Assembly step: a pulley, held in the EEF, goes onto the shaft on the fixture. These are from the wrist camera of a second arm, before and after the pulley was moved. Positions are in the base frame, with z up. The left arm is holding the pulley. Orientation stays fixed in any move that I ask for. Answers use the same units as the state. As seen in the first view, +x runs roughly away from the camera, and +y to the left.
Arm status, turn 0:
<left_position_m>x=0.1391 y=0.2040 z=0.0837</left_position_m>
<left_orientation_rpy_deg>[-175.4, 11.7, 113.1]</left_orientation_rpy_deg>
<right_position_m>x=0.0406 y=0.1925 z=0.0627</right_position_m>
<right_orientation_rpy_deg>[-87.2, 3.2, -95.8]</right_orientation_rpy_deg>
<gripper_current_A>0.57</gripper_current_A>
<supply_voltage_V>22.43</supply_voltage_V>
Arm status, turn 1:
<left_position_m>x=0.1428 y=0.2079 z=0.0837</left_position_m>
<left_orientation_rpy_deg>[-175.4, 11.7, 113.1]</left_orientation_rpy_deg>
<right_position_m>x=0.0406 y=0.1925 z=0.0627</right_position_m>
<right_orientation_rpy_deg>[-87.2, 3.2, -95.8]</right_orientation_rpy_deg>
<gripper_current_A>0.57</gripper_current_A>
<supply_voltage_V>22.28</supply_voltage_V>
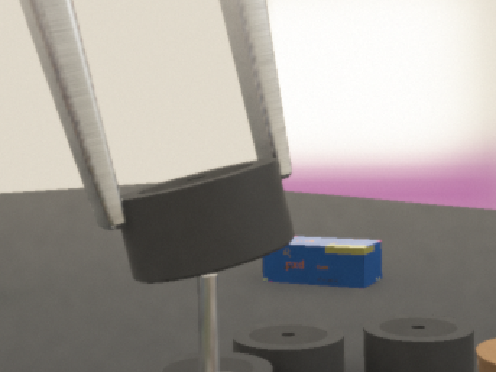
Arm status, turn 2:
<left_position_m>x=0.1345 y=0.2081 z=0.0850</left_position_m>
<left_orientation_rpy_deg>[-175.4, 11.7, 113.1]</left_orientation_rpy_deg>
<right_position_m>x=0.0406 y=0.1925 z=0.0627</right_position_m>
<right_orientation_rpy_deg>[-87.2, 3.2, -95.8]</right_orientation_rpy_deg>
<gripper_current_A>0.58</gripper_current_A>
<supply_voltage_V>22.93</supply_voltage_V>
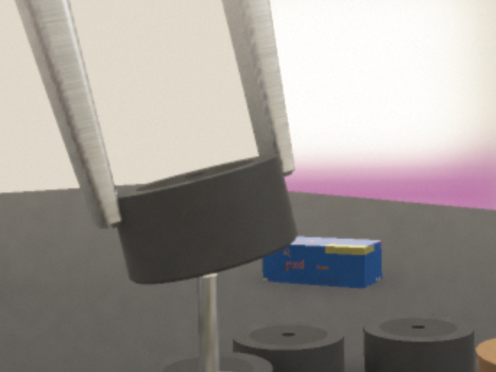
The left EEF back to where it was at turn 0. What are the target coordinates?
x=0.1391 y=0.2040 z=0.0837

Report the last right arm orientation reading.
[-87.2, 3.2, -95.8]

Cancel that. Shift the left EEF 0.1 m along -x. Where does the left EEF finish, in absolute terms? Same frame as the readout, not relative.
x=0.0345 y=0.2081 z=0.0850
